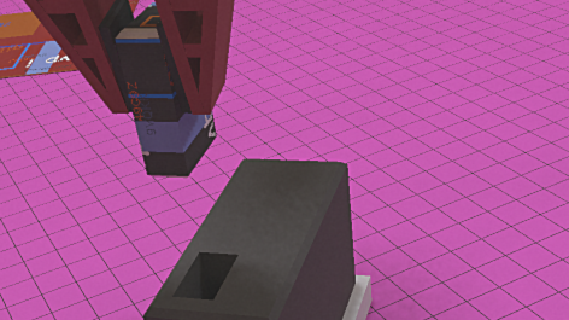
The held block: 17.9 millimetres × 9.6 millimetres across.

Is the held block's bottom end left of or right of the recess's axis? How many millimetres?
0.1 mm right
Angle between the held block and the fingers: 12°
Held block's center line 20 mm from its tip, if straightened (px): [165, 69]
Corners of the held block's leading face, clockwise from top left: [180, 141], [212, 141], [187, 177], [153, 176]
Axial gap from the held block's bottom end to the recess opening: 31.1 mm
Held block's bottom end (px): [183, 158]
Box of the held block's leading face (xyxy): [153, 141, 212, 177]
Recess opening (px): [206, 275]
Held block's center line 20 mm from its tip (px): [165, 70]
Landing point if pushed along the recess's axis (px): [206, 275]
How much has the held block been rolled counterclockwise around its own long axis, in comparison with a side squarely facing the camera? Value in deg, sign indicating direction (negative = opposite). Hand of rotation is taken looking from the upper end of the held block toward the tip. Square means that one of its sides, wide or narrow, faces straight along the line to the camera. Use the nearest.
-26
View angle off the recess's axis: 56°
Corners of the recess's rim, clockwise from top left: [199, 252], [238, 254], [213, 300], [172, 296]
